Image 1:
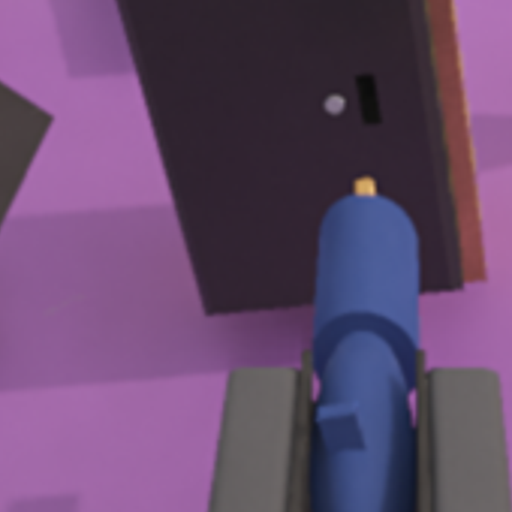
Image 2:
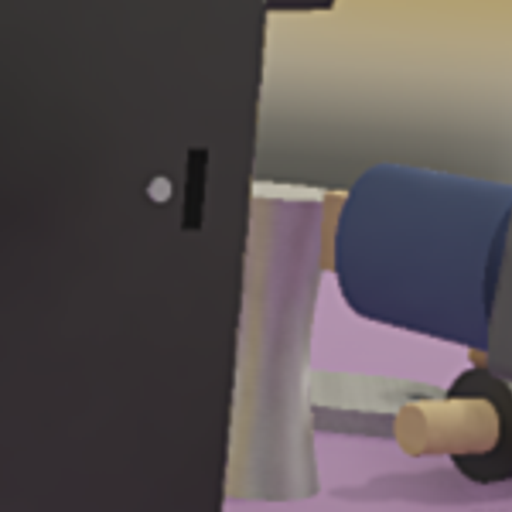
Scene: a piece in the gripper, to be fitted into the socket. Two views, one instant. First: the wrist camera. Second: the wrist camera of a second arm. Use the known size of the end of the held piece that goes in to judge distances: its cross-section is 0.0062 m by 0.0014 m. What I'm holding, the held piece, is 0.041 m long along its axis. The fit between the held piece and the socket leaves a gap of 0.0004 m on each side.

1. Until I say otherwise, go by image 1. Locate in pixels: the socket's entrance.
(368, 99)

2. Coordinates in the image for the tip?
(369, 202)

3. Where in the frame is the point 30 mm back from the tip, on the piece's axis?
(364, 443)

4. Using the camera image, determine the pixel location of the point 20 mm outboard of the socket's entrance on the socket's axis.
(365, 215)

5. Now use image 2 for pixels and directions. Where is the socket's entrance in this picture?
(194, 189)

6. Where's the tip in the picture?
(327, 229)

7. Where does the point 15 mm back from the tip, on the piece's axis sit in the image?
(464, 261)

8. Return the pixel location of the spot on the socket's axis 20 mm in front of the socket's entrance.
(353, 224)

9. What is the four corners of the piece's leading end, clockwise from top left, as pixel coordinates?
(323, 191), (336, 190), (331, 267), (318, 269)

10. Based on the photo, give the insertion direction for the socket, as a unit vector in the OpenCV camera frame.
[-0.56, -0.16, 0.81]

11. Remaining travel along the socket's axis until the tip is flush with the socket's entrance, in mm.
17 mm

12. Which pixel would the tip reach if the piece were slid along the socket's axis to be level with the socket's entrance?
(196, 200)

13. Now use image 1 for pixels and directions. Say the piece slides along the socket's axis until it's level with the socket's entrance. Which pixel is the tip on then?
(372, 106)

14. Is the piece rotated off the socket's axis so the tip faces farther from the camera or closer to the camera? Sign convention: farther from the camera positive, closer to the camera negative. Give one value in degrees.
0

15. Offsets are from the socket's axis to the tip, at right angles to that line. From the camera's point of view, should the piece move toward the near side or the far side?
Toward the near side.

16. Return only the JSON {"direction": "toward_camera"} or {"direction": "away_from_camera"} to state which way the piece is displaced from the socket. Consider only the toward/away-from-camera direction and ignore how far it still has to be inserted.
{"direction": "away_from_camera"}

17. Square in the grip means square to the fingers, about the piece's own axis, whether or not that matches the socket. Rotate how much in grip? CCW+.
-11°

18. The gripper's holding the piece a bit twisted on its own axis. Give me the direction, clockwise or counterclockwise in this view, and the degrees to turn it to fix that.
Clockwise, 11°
